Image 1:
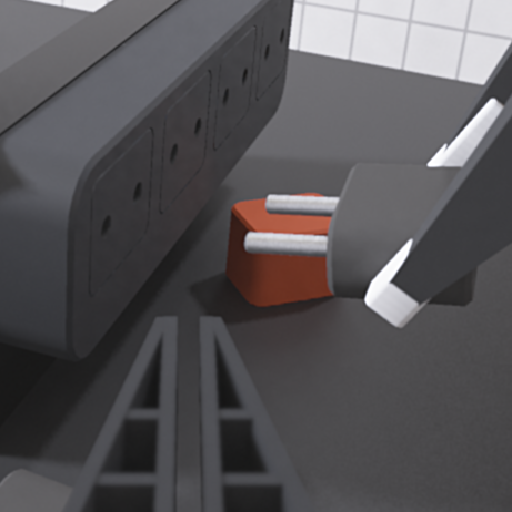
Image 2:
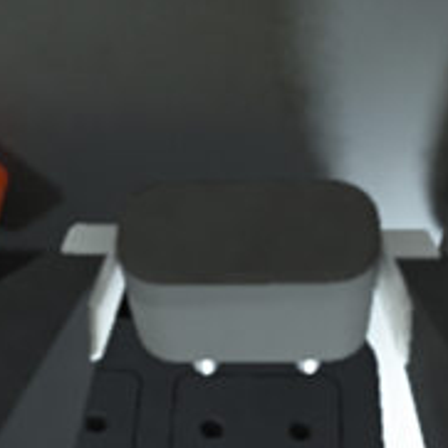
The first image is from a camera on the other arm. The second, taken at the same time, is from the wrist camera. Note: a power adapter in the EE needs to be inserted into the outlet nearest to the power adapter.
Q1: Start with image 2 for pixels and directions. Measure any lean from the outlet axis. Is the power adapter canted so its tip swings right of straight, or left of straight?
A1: Right
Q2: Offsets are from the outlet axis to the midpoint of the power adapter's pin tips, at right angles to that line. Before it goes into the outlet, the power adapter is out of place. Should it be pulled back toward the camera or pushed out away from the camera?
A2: Pushed out
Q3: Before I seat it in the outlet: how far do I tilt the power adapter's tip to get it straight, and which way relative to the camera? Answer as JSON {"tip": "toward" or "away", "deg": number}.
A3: {"tip": "toward", "deg": 9}
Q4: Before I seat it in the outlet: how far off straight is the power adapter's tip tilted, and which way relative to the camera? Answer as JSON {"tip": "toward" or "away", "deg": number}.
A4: {"tip": "away", "deg": 9}
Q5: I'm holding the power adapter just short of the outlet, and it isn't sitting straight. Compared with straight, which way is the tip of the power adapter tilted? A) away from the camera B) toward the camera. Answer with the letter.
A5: A
